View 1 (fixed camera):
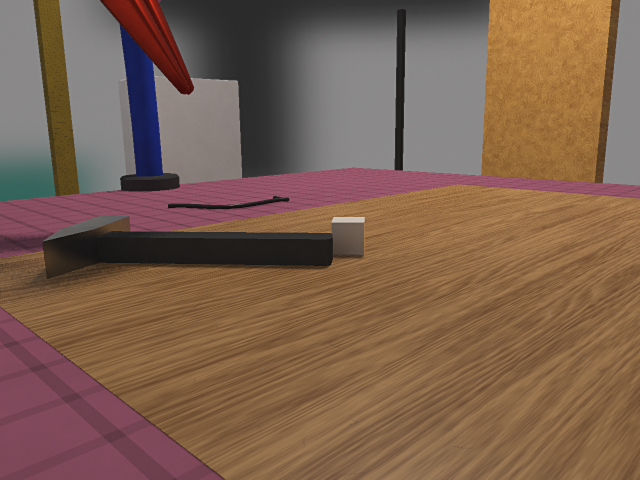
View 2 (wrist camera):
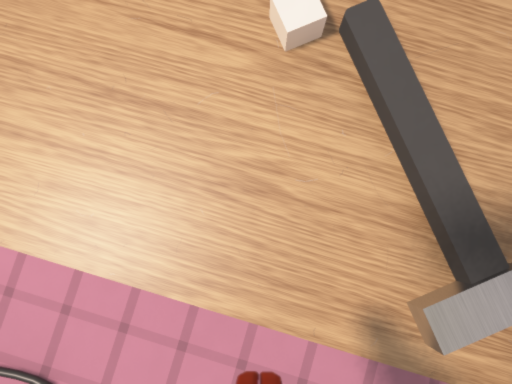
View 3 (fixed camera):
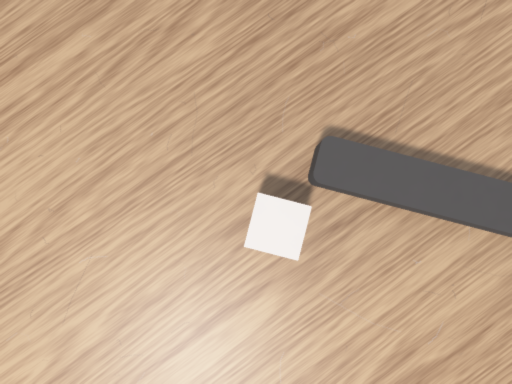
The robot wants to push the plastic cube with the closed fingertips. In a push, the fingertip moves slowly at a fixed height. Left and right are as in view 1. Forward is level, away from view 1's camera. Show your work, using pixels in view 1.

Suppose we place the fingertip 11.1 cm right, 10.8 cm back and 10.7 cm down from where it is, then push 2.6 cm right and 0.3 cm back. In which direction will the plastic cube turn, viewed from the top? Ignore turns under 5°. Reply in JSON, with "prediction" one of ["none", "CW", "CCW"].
Center of mass: (348, 235)
Path: (309, 228) to (344, 228)
Looking along the push, its line passes 0.9 cm right of the center of mass.
Pushing on the right turns it counterclockwise.
Answer: {"prediction": "CCW"}
